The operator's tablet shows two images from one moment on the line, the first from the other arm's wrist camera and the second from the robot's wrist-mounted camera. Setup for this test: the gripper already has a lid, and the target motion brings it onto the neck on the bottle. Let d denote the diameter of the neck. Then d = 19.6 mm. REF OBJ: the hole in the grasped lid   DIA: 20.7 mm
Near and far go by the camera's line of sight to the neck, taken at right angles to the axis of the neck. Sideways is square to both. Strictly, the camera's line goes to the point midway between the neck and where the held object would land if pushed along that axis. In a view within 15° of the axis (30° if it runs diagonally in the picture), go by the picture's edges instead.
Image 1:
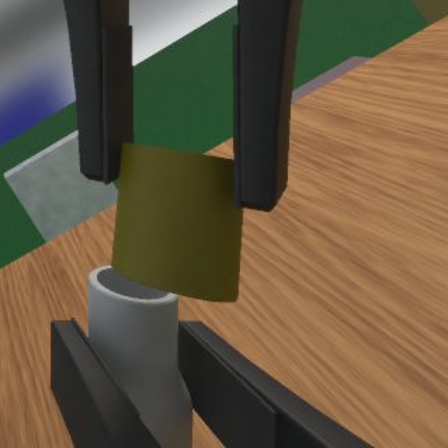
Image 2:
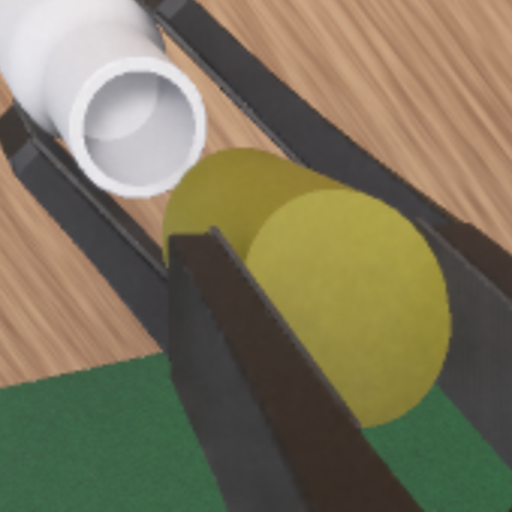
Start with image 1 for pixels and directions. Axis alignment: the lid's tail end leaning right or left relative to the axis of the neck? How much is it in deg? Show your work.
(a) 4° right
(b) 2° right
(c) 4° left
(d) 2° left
Leading end at (171, 282)
20 mm back along its center line: (178, 184)
If it were straight, that would be at (172, 186)
The difference has a component of 7.3 px right
At about 5.38 px/mm, that's 7.3 / 5.38 = 1.4 mm
Its tail end leans asin(1.4 / 20) = 4° that way, so its leading end points left
Answer: a
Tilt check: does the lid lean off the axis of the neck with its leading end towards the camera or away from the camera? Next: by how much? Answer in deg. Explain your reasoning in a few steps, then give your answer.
If it were straight, the lid would be seen about 67° from end-on
It's seen about 80° from end-on
Its tail end leans 80 - 67 = 13° away from the camera, so its leading end points towards the camera
Answer: 13° towards
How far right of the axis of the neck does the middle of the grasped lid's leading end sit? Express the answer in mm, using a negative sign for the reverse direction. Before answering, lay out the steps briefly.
Leading end at (171, 282), neck at (132, 282)
Gap along the axis ≈ 8.2 mm
Pushed straight on, it lands at (170, 321)
Its miss has a component of 39.4 px right
Scale that way ≈ 5.04 px/mm
Offset = 39.4 / 5.04 = 7.8 mm
Answer: 7.8
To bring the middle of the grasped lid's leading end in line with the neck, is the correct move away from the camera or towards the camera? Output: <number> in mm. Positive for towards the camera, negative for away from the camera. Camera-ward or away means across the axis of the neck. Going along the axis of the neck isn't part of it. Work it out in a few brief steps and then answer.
Image 1: leading end at (171, 282), neck at (132, 282)
Image 2: leading end at (248, 242), neck at (139, 128)
Let g be the gap along the axis, d the offset away from image 1's camera, and s the offset to the right in image 1
s ≈ 7.8 mm
In image 1 it looks 1.5 mm out along the axis: 0.92 g + 0.4 d - 0.01 s = 1.5
In image 2 it looks 18.7 mm out along the axis: 0.46 g - 0.83 d + 0.31 s = 18.7
Solving: g = 8.3 mm, d = -15.0 mm
Answer: -15.0
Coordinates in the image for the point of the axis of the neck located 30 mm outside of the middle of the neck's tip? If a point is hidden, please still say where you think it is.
(133, 158)
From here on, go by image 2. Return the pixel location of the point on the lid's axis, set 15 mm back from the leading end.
(298, 275)
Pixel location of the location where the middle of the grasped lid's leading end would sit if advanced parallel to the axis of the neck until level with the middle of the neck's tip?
(224, 213)
